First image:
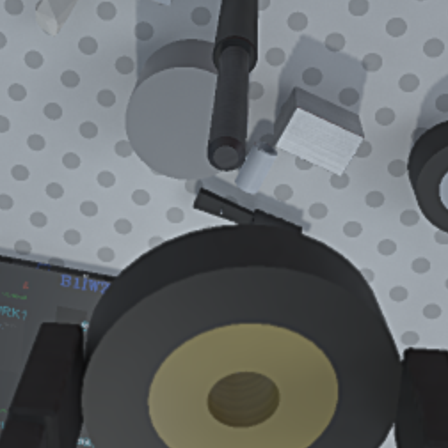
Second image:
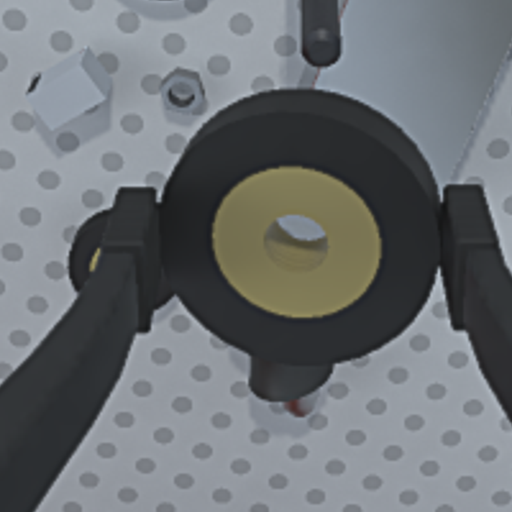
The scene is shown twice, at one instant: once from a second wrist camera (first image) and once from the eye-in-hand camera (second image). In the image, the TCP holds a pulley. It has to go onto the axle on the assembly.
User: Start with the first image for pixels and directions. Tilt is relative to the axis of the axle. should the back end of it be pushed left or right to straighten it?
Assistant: left
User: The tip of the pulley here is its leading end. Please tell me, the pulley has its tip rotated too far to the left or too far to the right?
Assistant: Too far to the left.
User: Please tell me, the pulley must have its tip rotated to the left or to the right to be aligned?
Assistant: To the right.
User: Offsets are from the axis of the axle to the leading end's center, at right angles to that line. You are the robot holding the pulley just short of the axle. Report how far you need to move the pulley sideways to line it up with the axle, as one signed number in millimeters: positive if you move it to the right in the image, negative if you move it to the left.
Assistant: -3.4 mm
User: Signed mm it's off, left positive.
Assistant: -3.4 mm
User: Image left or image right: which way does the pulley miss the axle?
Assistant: Image right
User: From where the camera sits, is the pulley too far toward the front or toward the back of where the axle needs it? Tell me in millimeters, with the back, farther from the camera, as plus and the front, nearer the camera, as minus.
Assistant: -1.1 mm
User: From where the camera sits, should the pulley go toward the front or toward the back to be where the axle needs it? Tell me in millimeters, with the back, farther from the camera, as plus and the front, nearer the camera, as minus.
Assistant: +1.1 mm
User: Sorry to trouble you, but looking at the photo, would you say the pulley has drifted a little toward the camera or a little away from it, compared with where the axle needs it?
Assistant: toward
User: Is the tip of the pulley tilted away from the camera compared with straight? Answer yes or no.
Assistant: no
